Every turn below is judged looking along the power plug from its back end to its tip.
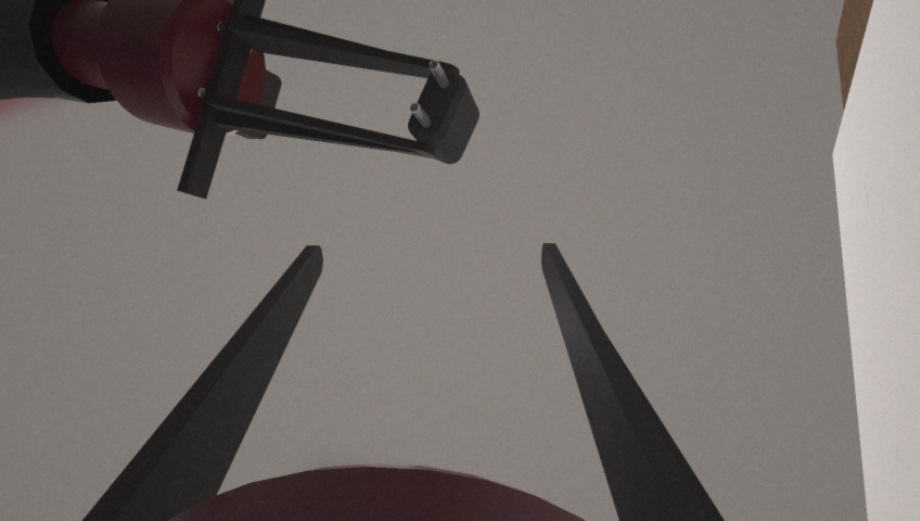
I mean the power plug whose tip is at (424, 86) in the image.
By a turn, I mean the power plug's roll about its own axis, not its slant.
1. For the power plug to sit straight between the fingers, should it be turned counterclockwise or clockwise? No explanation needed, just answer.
clockwise
